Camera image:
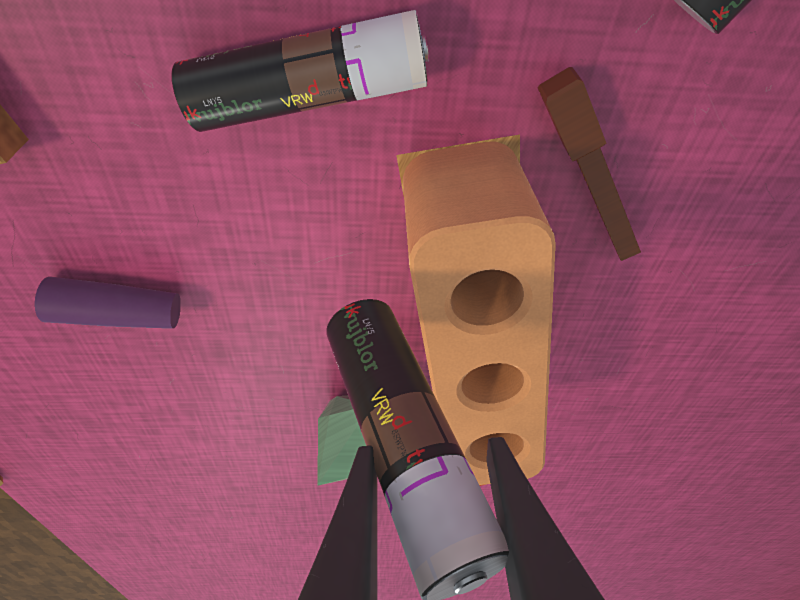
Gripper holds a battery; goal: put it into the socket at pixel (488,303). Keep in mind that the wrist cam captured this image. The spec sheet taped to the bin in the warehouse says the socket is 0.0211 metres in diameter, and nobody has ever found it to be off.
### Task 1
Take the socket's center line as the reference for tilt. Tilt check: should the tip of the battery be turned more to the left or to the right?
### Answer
right

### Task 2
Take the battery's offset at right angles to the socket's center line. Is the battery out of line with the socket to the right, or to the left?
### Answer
left

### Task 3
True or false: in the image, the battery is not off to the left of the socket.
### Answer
False

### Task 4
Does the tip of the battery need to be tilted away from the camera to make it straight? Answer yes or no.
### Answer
yes

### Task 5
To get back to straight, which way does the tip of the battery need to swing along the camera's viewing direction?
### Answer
Away from the camera

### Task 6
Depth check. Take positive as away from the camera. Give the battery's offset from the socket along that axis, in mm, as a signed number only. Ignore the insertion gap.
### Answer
-7

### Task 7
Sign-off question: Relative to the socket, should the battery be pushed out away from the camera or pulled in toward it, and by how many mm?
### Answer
Out away from the camera, 7 mm

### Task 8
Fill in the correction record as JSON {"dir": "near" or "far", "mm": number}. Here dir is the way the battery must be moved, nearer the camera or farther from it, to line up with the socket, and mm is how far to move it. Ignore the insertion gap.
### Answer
{"dir": "far", "mm": 7}
